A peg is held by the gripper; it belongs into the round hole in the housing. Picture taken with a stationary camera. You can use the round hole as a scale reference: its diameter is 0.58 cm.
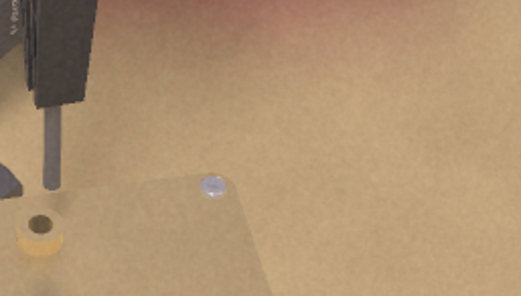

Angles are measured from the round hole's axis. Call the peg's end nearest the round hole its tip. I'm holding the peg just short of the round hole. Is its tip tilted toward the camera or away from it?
Toward the camera.
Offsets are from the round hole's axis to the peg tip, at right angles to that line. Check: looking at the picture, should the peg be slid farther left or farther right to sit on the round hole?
Farther left
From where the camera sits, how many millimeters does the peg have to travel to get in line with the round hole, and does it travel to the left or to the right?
2.1 mm, to the left
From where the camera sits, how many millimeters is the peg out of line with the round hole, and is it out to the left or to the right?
2.1 mm, to the right
